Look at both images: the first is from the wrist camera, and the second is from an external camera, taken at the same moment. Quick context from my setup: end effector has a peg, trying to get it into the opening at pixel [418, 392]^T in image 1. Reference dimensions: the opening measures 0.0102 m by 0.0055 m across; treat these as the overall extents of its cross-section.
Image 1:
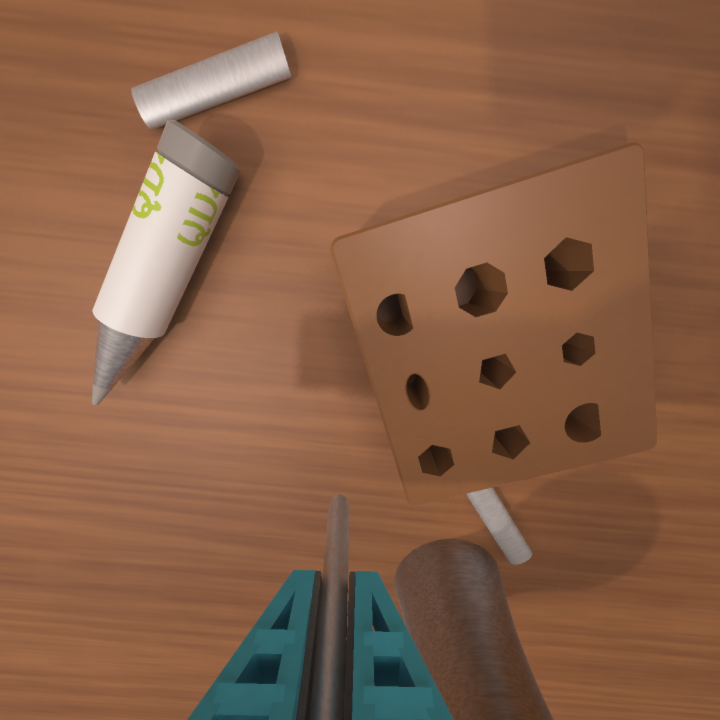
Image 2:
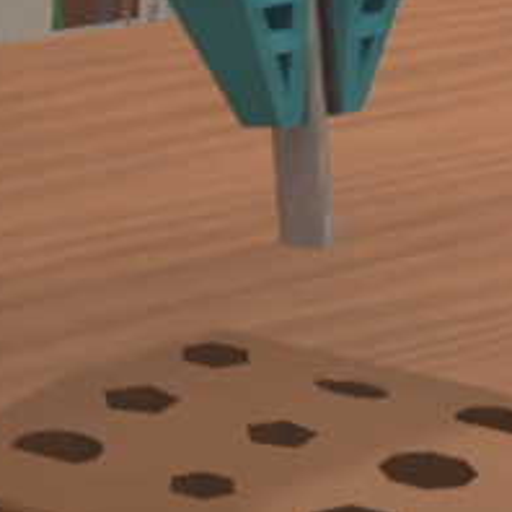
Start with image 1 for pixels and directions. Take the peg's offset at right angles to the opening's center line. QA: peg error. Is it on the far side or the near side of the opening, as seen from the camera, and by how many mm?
Far side, 26 mm
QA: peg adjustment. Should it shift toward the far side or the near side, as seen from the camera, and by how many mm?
Near side, 26 mm
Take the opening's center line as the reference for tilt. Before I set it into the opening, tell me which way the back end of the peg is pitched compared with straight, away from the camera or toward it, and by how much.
Away from the camera by 9.4°
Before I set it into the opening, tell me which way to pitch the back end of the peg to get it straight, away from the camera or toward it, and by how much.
Toward the camera by 9.4°
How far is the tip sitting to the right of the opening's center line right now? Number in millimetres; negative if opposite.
-23
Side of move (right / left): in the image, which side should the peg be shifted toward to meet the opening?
Right
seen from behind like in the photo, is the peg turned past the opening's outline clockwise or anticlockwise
clockwise
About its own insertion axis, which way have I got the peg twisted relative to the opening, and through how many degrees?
Clockwise, through 17.5 degrees.
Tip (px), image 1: (339, 508)
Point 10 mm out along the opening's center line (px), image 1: (425, 409)
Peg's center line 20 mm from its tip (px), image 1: (334, 595)
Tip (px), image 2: (307, 243)
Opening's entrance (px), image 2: (351, 387)
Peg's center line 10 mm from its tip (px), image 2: (302, 174)
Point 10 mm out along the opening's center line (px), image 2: (355, 315)
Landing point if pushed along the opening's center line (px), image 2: (304, 300)
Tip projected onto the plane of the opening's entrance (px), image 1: (341, 485)
